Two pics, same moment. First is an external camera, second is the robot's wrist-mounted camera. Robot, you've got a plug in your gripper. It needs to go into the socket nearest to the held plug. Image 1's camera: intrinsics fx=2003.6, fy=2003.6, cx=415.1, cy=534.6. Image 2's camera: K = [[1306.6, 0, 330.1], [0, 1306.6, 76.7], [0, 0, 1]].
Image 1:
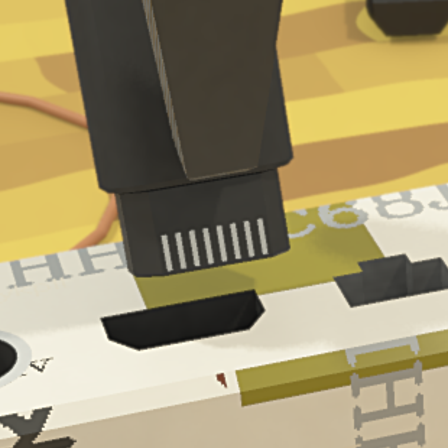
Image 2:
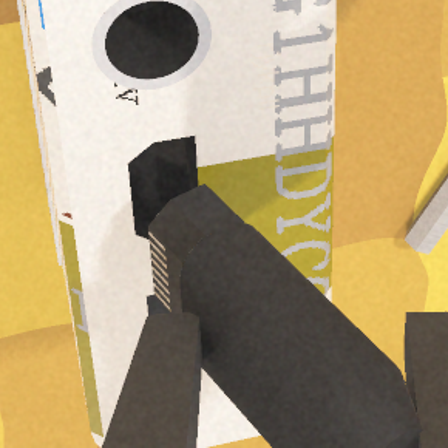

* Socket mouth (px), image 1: (186, 321)
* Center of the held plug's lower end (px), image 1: (212, 263)
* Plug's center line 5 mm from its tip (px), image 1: (203, 214)
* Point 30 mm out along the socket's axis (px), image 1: (151, 42)
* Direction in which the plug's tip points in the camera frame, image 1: [0.14, 0.96, 0.26]
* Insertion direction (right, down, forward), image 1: [0.04, 0.81, 0.59]
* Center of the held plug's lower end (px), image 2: (178, 246)
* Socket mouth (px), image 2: (165, 193)
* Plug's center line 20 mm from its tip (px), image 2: (276, 349)
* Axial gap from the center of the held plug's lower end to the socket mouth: 5.8 mm
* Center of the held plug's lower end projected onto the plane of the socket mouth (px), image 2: (169, 214)
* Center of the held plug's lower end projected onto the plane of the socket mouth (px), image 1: (217, 313)

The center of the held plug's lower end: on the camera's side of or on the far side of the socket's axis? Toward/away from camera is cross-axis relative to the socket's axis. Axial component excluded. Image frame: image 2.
Far side

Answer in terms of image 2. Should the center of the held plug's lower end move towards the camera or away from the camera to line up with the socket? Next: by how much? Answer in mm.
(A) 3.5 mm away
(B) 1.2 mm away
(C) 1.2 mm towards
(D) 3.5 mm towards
D

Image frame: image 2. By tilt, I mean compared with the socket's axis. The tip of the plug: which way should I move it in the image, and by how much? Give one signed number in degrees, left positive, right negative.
-21.4°

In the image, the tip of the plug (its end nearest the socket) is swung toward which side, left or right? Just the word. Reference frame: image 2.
left

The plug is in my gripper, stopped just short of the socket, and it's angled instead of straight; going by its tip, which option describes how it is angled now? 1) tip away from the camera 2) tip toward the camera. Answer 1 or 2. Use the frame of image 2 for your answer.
2

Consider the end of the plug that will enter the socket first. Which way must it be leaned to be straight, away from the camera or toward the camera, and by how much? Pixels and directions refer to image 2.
Away from the camera, 3.5°

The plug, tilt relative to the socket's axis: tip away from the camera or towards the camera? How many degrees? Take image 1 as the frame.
21.4 degrees towards

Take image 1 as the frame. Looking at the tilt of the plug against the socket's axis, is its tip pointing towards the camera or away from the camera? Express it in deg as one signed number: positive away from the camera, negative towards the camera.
-21.4
